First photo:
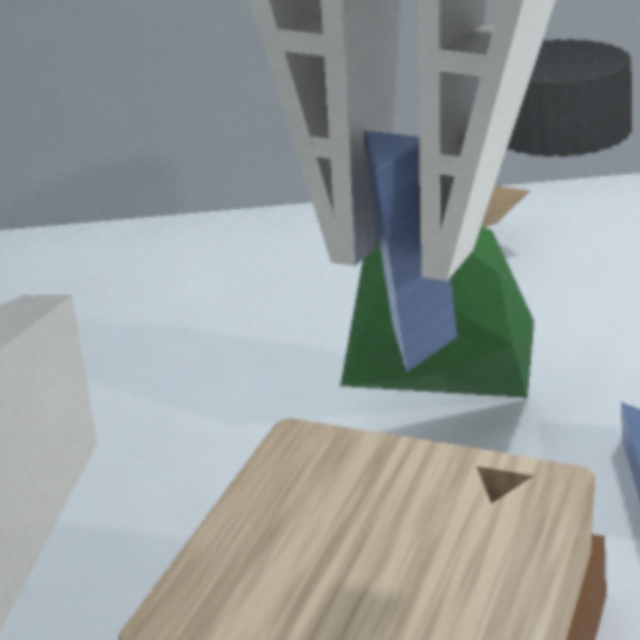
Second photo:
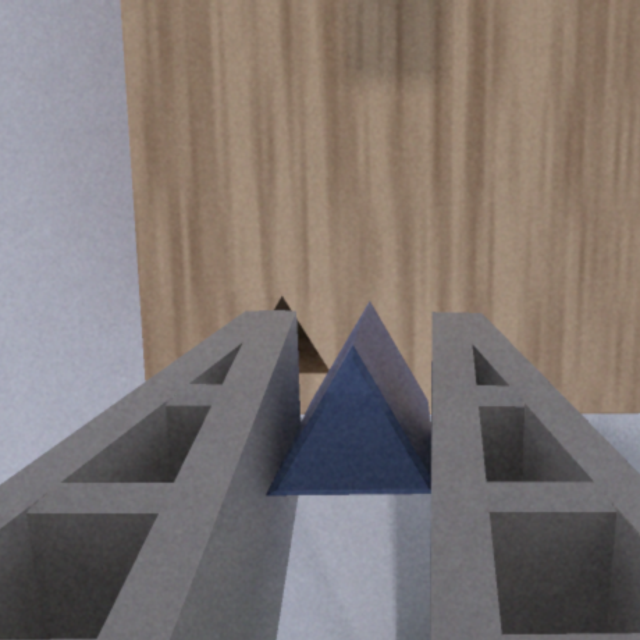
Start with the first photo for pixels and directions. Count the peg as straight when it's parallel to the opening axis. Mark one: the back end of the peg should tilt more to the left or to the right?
right
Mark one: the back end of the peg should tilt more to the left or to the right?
right
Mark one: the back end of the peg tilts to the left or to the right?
left
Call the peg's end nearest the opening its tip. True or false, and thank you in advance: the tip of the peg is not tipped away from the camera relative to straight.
False
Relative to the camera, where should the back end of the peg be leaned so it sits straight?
Away from the camera
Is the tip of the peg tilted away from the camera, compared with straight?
Yes
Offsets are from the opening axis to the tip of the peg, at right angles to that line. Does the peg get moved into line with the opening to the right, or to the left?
right
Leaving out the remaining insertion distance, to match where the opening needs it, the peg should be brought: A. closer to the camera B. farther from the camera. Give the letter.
B
